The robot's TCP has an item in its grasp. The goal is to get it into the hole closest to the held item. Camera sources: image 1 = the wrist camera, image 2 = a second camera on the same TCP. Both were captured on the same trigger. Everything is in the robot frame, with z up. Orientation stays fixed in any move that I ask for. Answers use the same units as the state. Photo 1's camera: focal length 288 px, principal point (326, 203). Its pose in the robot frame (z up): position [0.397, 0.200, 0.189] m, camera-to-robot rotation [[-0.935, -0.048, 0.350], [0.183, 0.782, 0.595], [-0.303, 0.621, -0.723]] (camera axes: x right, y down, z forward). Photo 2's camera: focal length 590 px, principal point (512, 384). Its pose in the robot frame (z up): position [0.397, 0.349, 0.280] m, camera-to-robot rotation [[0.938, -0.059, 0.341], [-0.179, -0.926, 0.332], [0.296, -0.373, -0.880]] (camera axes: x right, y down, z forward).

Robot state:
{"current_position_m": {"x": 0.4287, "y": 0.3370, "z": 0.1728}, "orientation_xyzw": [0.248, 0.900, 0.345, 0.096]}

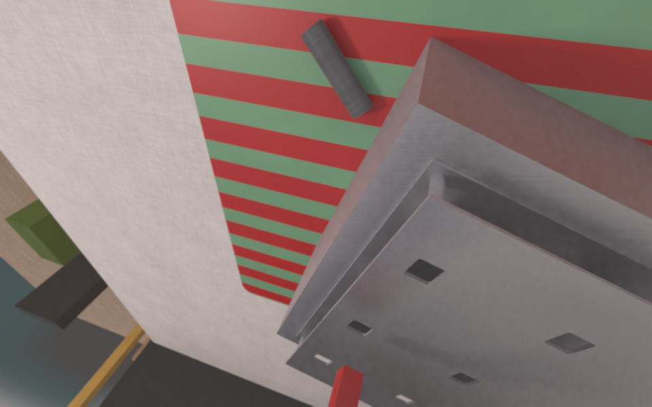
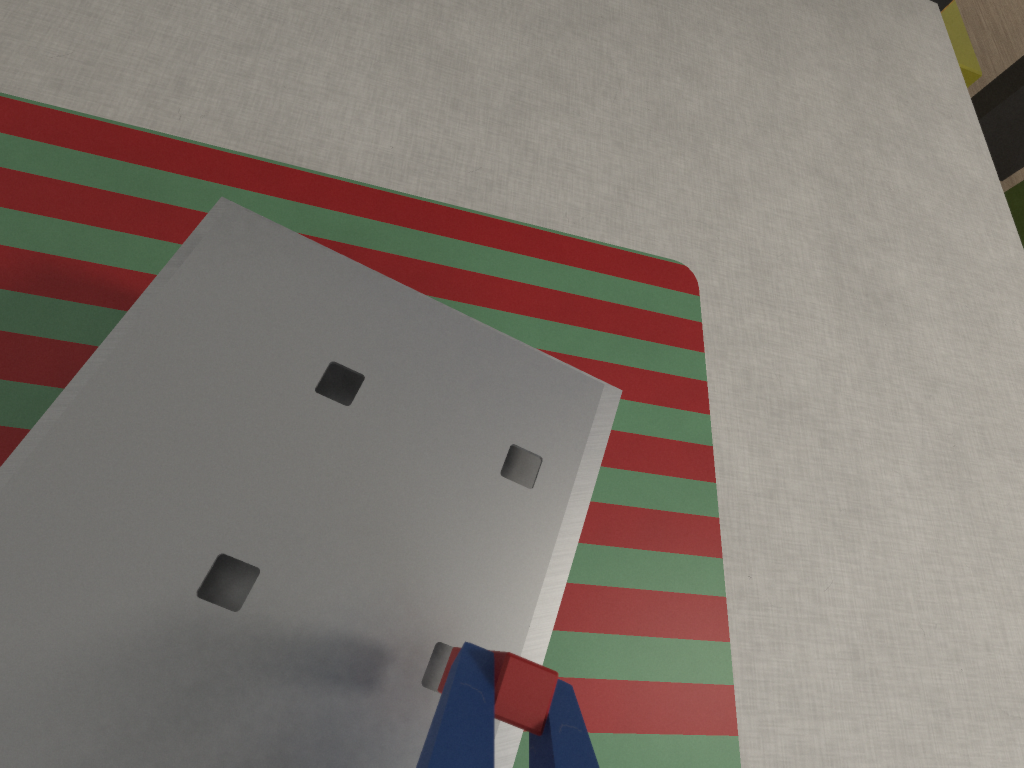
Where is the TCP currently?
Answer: {"x": 0.4287, "y": 0.3370, "z": 0.1728}
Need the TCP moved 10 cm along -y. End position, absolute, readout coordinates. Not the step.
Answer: {"x": 0.4287, "y": 0.2370, "z": 0.1728}
